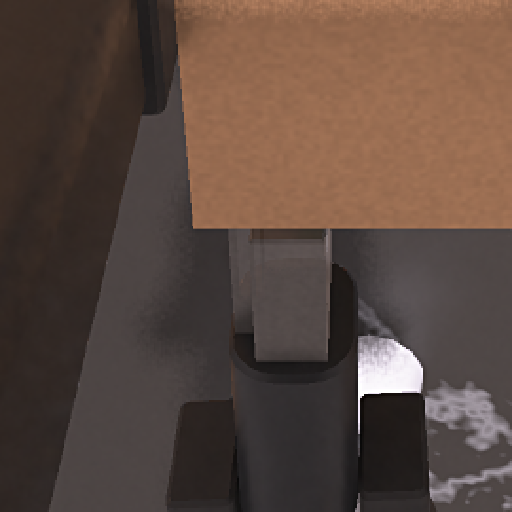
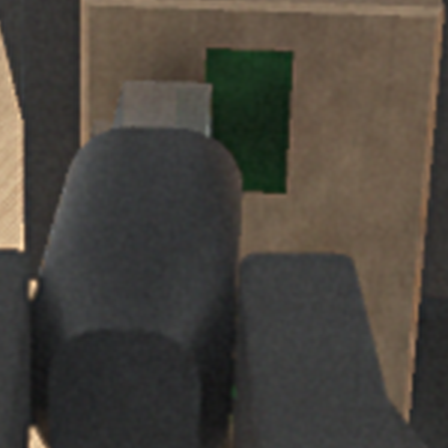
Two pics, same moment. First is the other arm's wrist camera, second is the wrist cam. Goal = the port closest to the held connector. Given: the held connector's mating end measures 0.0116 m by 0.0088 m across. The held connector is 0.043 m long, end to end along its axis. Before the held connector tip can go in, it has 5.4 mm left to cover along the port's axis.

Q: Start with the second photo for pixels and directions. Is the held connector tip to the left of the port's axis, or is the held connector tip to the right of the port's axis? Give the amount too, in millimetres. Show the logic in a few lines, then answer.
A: Tip at (166, 153), port at (246, 122)
Gap along the axis ≈ 5.4 mm
Pushed straight in, it lands at (169, 130)
Its miss has a component of 75.5 px left
Scale that way ≈ 12.69 px/mm
Offset = 75.5 / 12.69 = 5.9 mm
Final answer: Left, 5.9 mm
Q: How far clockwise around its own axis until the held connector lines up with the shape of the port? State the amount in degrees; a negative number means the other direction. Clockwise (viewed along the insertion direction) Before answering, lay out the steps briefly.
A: Across its tip, its midline runs from (108, 151) to (223, 156)
Matched to the port, that would run from (108, 151) to (223, 156)
So it's rolled about 0°
Final answer: 0
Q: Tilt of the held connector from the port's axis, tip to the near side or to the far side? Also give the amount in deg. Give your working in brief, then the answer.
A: If it were straight, the held connector would be seen about 20° from end-on
It's seen about 20° from end-on
Its tail end leans 20 - 20 = 0°
Final answer: 0°
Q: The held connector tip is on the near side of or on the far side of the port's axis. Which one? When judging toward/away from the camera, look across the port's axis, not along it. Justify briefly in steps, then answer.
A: The second photo: tip at (166, 153), port at (246, 122)
The first photo: tip at (290, 193), port at (357, 153)
Let g be the gap along the axis, d the offset away from the second photo's camera, and s the offset to the right in the second photo
s ≈ -5.9 mm
In the second photo it looks 2.7 mm out along the axis: 0.32 g + 0.95 d + 0.06 s = 2.7
In the first photo it looks 3.4 mm out along the axis: 0.75 g - 0.66 d - 0.04 s = 3.4
Solving: g = 5.4 mm, d = 1.4 mm
Final answer: Far side
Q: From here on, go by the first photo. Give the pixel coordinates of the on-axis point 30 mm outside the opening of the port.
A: (358, 390)
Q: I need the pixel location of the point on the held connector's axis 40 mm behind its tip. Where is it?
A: (301, 484)
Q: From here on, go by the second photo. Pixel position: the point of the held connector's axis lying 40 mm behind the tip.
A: (128, 387)
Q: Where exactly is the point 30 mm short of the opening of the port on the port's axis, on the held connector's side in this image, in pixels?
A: (238, 271)
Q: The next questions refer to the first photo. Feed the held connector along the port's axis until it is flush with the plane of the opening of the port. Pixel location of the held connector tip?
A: (289, 146)
